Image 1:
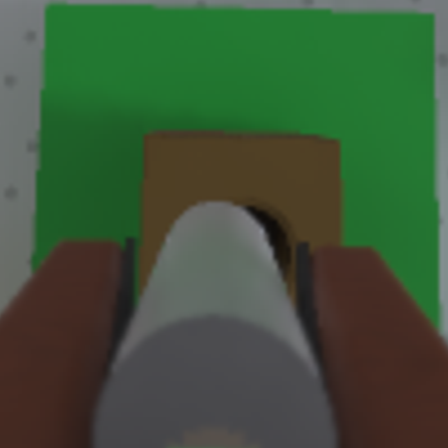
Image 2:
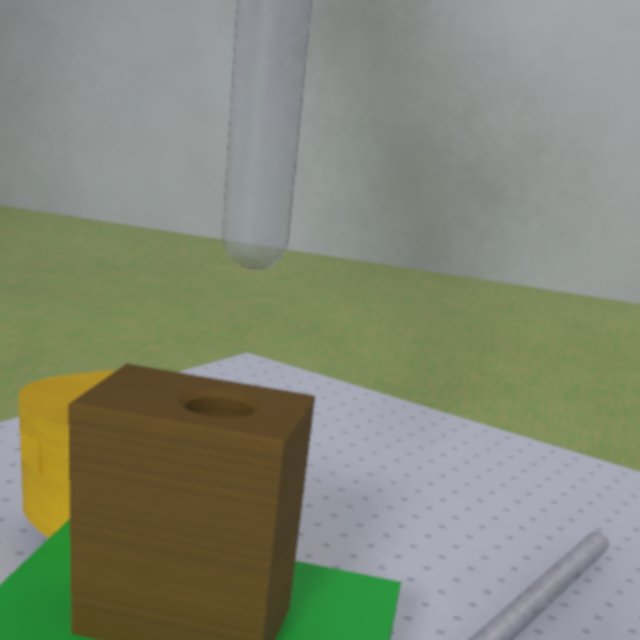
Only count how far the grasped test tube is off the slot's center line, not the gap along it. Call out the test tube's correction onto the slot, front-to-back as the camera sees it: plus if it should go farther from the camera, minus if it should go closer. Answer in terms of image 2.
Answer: -2.9 mm

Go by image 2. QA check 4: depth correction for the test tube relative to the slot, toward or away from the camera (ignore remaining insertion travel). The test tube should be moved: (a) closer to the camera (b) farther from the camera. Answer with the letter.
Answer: a

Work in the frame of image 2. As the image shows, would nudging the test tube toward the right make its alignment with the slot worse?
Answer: Yes

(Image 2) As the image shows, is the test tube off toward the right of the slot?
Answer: Yes
